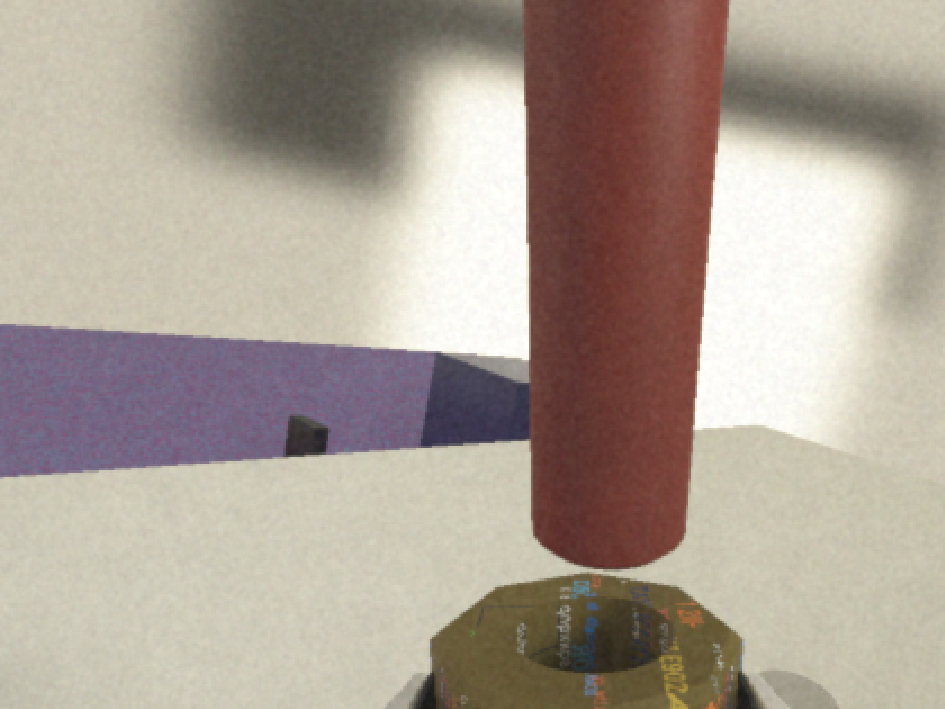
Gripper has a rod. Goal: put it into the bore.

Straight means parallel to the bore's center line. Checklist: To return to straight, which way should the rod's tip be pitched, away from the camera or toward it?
The tip should be pitched 10° toward the camera.
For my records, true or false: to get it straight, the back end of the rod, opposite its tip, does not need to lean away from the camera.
False
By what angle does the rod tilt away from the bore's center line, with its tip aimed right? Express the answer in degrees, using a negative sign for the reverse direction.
-1
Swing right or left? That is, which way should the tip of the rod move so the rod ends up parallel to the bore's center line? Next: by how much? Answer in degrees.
right, 1°
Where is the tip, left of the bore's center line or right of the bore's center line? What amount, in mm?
right, 2.5 mm
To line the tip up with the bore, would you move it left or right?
left
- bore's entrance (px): x=593, y=631
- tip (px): x=608, y=534
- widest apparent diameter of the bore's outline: 164 px
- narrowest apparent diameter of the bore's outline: 77 px
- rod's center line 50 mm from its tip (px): x=617, y=252
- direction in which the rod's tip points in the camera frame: [-0.03, 0.91, 0.42]
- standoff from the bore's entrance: 18.7 mm
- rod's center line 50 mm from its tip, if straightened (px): x=612, y=248
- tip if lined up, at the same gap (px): x=594, y=536
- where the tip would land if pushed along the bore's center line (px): x=607, y=627
